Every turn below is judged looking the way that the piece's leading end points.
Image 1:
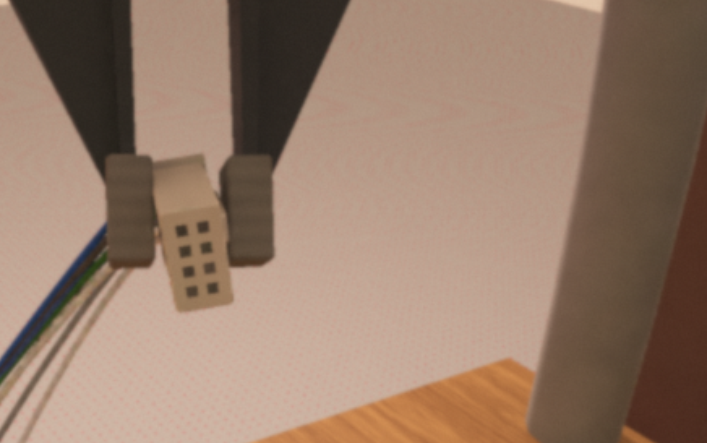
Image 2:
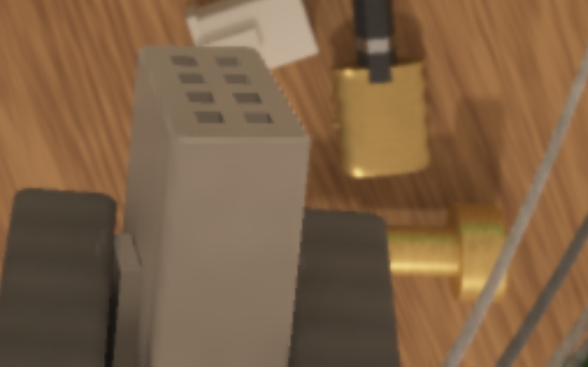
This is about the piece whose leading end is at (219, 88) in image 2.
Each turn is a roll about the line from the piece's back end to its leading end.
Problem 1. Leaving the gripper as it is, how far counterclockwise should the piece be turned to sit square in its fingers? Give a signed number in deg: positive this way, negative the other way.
10

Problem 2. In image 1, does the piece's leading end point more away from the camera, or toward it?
toward

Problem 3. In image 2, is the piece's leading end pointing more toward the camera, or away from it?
toward

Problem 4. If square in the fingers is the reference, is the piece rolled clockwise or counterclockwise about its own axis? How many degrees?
clockwise, 10 deg
